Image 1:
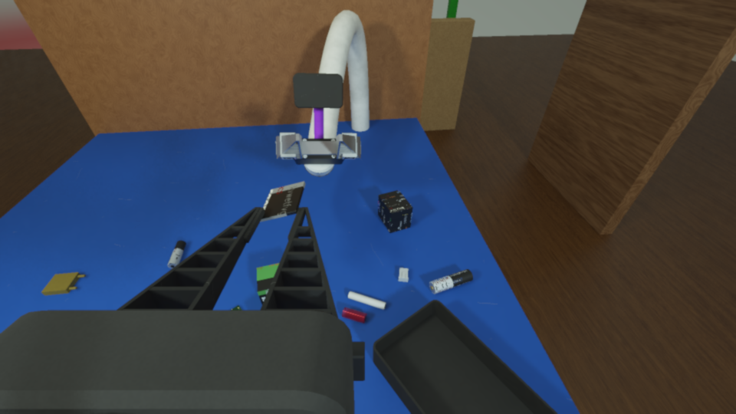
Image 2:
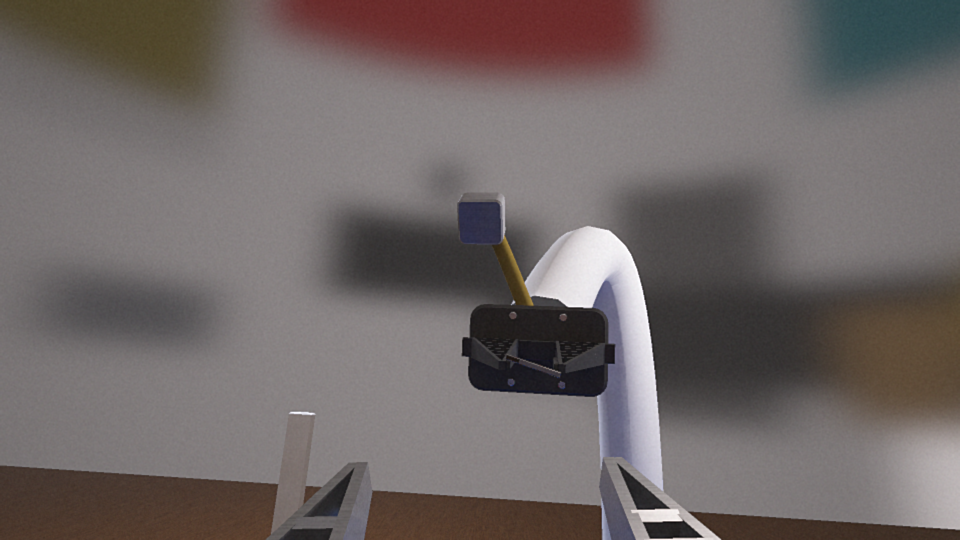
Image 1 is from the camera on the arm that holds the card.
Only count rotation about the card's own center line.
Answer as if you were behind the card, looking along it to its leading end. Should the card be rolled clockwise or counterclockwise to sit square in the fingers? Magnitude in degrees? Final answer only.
16° clockwise
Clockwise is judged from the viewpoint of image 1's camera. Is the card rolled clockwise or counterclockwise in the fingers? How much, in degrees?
16° counterclockwise
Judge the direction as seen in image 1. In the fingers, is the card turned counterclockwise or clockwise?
counterclockwise
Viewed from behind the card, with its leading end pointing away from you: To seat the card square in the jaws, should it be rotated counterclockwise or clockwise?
clockwise
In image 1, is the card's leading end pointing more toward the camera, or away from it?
away
